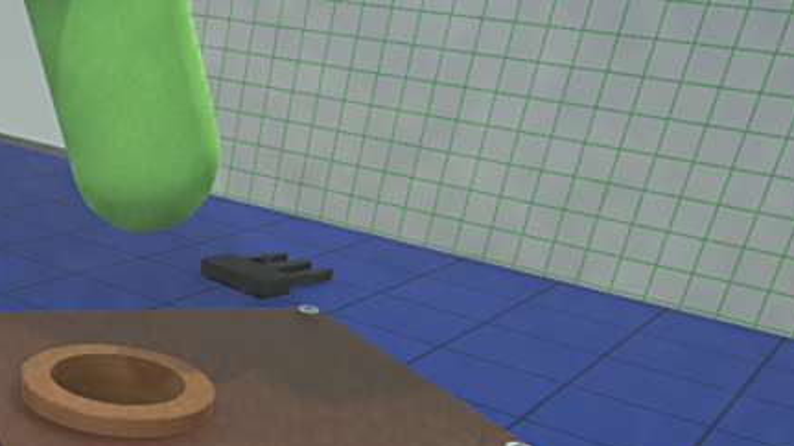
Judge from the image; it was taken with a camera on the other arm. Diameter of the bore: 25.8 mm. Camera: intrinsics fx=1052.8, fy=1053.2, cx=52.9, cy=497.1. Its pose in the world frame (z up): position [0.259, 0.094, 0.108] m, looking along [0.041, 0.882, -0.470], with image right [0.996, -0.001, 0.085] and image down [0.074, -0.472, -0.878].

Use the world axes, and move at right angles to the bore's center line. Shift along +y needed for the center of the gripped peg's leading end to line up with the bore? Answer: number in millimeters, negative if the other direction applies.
1.6

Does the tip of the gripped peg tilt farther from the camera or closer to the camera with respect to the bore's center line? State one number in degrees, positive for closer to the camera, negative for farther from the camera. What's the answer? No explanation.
1.1

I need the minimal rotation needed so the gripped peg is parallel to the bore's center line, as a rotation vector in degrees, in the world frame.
[3, 22, 0]

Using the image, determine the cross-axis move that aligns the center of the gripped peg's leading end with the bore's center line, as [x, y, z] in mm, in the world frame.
[-4.5, 1.6, 0.0]

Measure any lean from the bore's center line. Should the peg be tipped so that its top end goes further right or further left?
right

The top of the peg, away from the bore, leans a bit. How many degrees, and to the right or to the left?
22.0° to the left

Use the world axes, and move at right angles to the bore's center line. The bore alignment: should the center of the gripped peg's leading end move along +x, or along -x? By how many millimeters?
-x, 4.5 mm

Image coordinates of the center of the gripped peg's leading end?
(163, 226)

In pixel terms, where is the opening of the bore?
(118, 378)

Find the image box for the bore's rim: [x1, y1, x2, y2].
[50, 353, 186, 405]

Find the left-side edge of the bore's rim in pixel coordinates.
(50, 369)

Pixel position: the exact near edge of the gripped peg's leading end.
(163, 229)

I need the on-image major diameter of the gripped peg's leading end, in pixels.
29 px

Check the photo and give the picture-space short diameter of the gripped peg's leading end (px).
6 px

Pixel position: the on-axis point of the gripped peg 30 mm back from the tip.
(117, 47)

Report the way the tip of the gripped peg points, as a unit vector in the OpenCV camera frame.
[0.29, 0.87, 0.40]

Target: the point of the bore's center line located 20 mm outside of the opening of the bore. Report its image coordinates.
(130, 274)

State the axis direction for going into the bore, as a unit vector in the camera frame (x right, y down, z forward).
[-0.08, 0.88, 0.47]

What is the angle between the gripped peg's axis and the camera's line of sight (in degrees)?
78.6 degrees

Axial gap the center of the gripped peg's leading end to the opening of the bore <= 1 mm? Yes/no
No

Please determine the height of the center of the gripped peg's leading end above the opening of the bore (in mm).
29.3 mm

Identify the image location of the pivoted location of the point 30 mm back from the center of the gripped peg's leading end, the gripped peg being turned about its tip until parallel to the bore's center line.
(188, 39)

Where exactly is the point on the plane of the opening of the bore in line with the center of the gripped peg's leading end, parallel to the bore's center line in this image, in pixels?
(142, 383)
